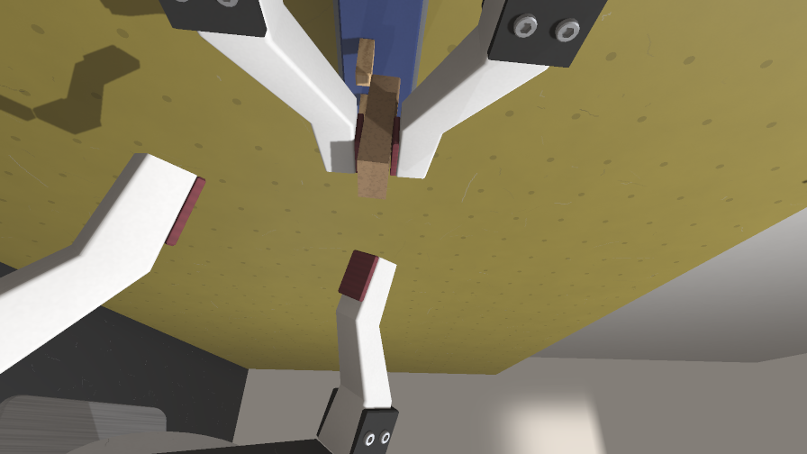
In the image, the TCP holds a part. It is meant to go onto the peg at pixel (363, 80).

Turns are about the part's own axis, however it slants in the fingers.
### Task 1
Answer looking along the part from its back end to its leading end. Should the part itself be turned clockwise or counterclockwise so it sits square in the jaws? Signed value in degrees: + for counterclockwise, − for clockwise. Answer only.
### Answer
0
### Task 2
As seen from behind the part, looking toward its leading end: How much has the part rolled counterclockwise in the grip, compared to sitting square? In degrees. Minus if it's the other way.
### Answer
0
